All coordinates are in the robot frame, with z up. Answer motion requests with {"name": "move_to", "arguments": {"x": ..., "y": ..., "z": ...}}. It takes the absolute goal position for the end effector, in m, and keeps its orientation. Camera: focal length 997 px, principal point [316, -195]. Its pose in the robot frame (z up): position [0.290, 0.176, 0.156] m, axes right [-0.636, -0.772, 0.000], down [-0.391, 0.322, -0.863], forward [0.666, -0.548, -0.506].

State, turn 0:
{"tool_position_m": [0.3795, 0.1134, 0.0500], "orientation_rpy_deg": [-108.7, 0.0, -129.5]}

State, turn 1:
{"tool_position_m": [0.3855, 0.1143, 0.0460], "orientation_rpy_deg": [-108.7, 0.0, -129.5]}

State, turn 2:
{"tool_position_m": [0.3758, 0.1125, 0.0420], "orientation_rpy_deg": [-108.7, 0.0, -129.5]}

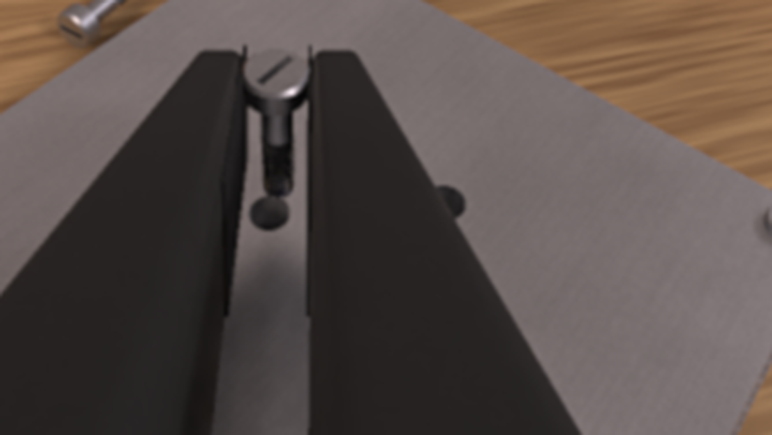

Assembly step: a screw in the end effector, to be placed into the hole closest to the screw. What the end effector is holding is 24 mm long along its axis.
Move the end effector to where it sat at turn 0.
{"name": "move_to", "arguments": {"x": 0.3795, "y": 0.1134, "z": 0.0500}}

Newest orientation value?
[-108.7, 0.0, -129.5]

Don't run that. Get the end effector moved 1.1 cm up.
{"name": "move_to", "arguments": {"x": 0.3758, "y": 0.1125, "z": 0.0530}}
